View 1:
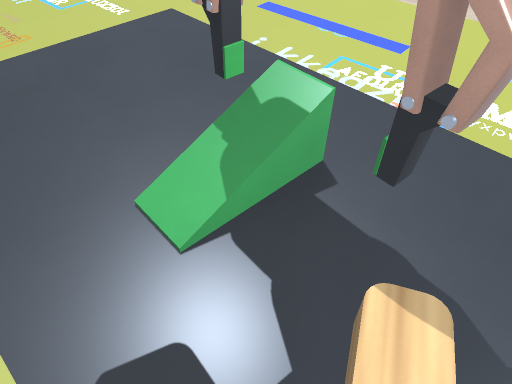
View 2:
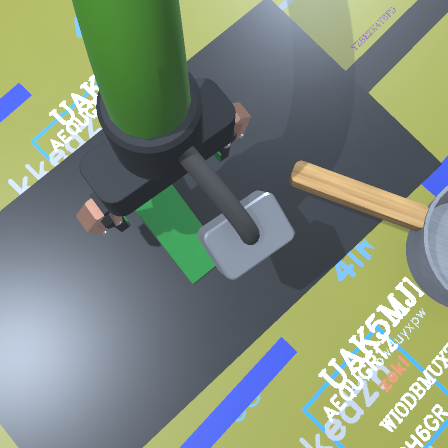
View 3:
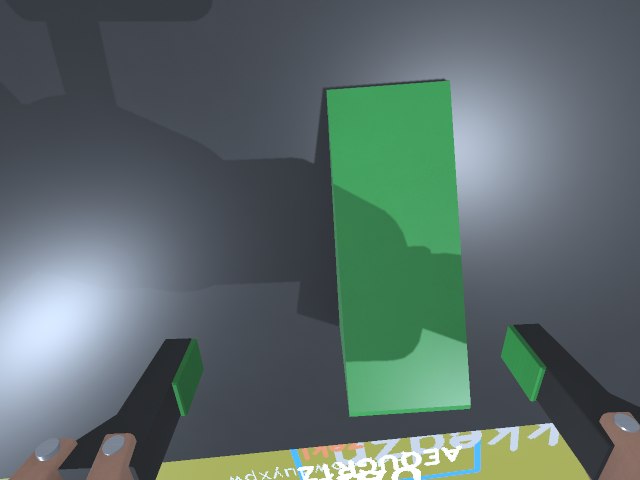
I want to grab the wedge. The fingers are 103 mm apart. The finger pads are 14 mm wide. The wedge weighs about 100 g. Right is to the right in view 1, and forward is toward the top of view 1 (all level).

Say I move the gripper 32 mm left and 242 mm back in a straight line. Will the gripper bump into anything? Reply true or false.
true
